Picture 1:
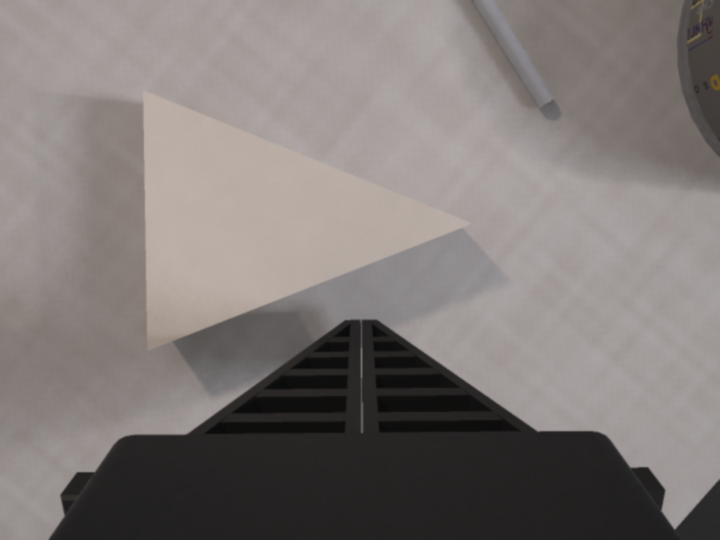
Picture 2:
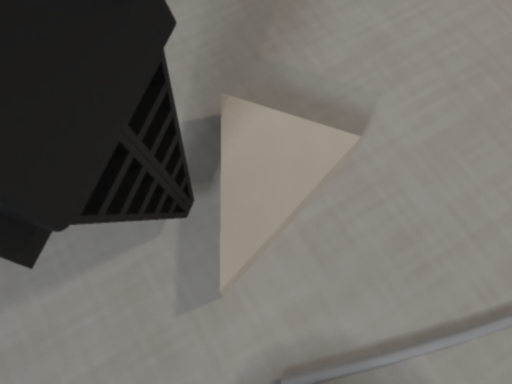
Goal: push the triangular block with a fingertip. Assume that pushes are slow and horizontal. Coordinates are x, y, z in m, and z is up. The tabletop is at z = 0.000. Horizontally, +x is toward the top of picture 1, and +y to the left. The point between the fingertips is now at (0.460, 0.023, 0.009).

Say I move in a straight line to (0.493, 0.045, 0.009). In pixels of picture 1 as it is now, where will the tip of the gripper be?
(275, 219)

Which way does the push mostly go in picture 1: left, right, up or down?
up

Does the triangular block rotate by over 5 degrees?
Yes
